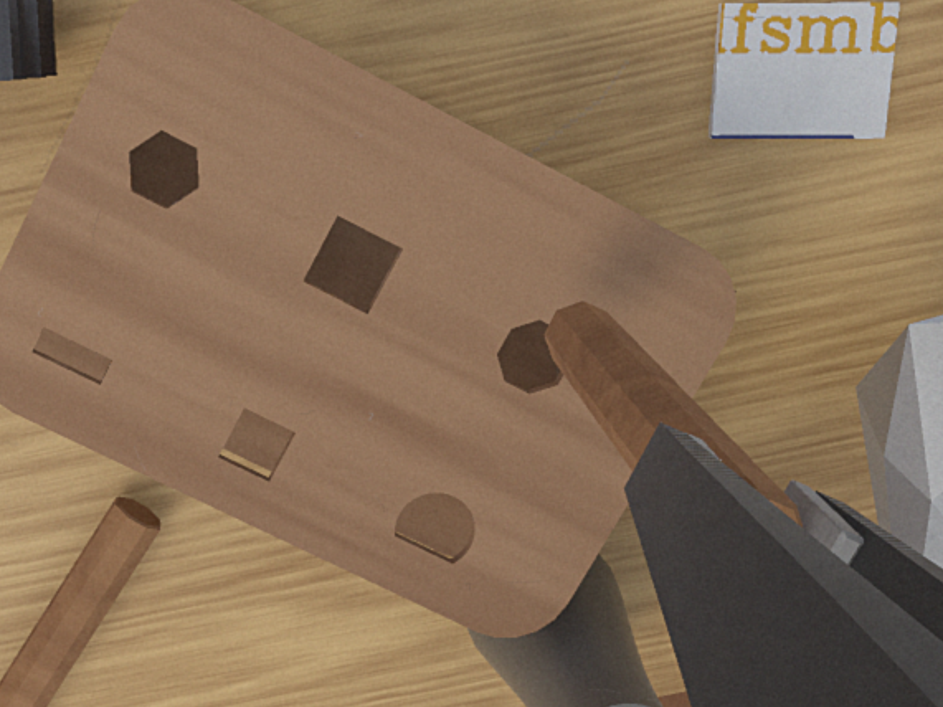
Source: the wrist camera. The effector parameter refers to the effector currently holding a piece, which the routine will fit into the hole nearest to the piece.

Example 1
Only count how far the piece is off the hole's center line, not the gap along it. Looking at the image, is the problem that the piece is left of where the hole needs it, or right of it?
It's right of it.

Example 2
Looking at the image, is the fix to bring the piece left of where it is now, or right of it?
The fix is to bring it left.

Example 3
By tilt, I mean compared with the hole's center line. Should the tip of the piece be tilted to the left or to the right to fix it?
The tip should be tilted to the left.

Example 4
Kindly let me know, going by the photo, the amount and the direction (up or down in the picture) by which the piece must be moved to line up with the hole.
Down, 6.5 mm

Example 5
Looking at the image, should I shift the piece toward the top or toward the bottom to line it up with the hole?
Shift it toward the bottom of the image.
